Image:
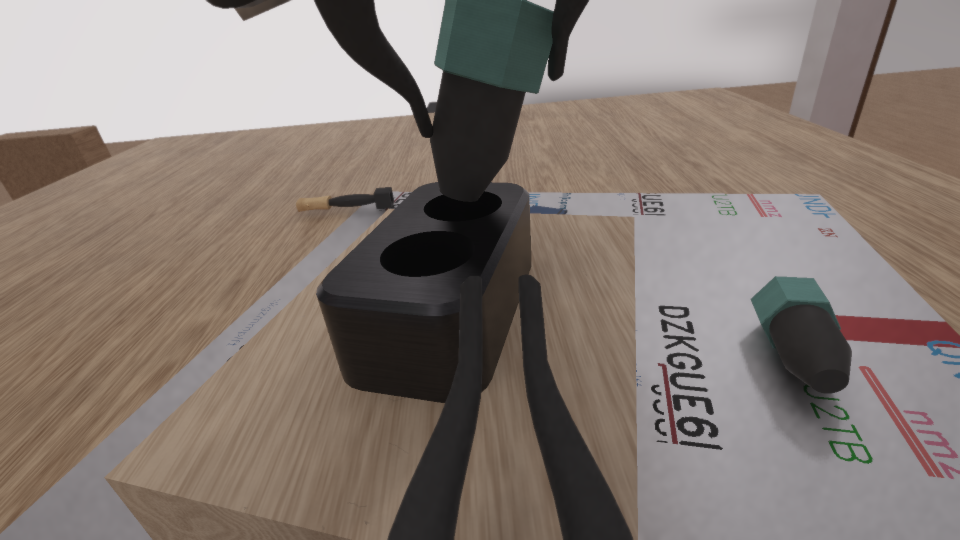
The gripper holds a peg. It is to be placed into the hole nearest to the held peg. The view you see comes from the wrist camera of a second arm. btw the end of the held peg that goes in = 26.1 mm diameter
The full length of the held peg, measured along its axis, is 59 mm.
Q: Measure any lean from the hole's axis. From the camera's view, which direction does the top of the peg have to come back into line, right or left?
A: Left

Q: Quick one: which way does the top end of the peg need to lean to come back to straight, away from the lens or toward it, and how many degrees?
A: Toward the lens, 4°

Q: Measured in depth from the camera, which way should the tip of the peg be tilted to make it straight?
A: Away from the camera

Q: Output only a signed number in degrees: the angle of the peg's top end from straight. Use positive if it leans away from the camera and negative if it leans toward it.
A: 4

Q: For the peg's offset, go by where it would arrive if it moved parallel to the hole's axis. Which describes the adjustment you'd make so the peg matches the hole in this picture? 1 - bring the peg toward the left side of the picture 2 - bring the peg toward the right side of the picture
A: 2

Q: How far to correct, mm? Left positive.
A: -0.9 mm

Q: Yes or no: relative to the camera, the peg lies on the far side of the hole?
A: Yes

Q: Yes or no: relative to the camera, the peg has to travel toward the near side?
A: Yes
